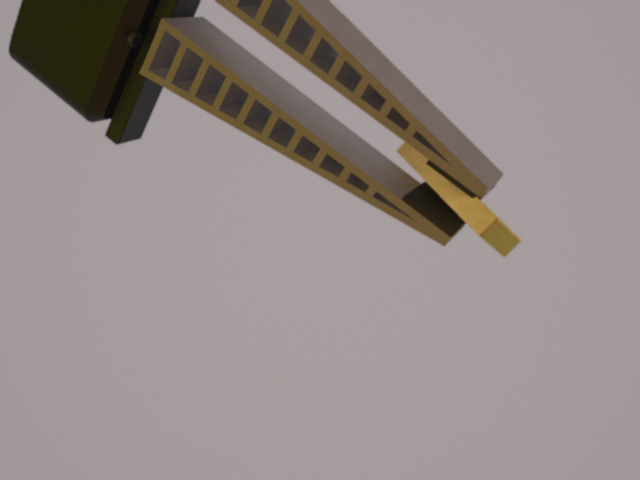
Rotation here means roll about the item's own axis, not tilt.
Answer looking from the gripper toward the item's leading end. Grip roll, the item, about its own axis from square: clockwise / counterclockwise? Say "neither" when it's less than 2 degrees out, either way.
counterclockwise
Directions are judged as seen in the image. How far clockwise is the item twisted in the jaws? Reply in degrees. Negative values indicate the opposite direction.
20
